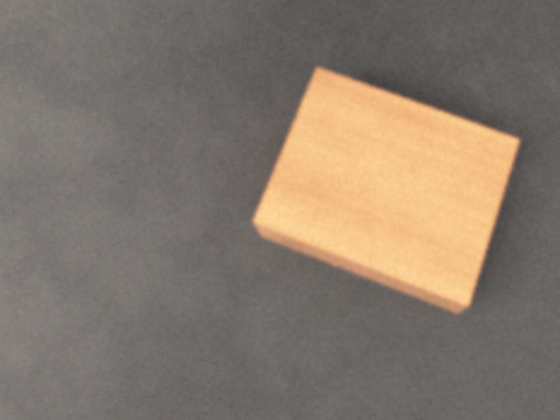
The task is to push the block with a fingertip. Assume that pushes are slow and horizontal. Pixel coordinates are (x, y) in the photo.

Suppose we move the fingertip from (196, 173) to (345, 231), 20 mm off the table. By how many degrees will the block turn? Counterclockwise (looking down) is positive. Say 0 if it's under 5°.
25
